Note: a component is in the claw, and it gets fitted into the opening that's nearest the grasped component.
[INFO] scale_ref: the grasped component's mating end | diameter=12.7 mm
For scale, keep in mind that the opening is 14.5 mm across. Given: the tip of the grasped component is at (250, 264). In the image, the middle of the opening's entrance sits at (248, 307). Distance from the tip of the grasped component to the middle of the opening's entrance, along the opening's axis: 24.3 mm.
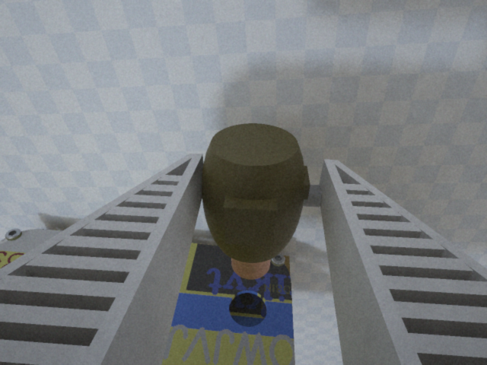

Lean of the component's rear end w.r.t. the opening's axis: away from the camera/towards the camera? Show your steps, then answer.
If it were straight, the component would be seen about 36° from end-on
It's seen about 39° from end-on
Its rear end leans 39 - 36 = 3° away from the camera, so its tip points towards the camera
=> Away
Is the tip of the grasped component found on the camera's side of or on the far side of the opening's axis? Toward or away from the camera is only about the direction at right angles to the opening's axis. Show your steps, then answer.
Tip at (250, 264), opening at (248, 307)
Gap along the axis ≈ 24.3 mm
Pushed straight in, it lands at (246, 302)
Its miss has a component of 5.2 px away from the camera
Scale that way ≈ 2.47 px/mm
Offset = 5.2 / 2.47 = 2.1 mm
=> Far side
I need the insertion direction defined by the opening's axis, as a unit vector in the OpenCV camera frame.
[-0.06, 0.77, 0.64]
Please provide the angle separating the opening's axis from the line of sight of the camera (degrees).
28°
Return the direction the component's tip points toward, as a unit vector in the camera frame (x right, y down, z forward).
[-0.01, 0.80, 0.60]
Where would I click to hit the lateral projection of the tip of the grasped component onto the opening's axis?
(252, 269)
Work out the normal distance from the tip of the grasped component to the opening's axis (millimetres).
2.3 mm
